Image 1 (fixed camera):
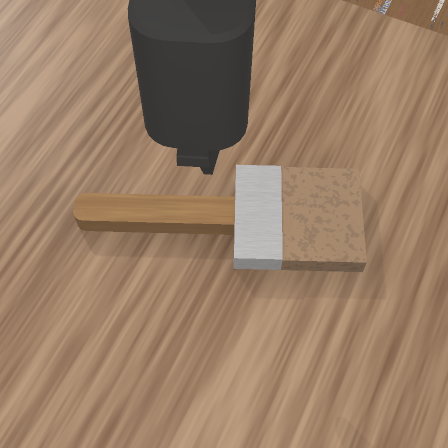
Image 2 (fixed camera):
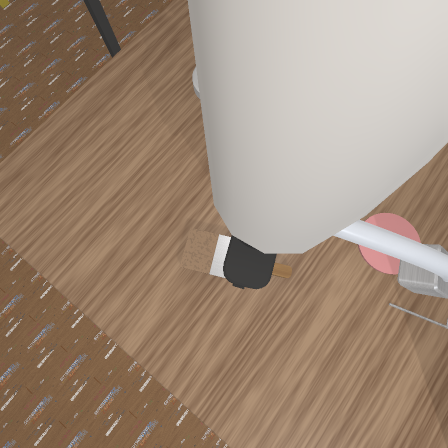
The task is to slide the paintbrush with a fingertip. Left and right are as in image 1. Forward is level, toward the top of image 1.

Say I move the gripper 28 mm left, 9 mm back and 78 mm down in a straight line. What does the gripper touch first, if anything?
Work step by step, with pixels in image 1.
Path of the gripper's tip: [208, 168] to [160, 259]
Height above the table: 72 mm to -6 mm
After 77 mm, a finger hits the table at [160, 247].
Answer: The table
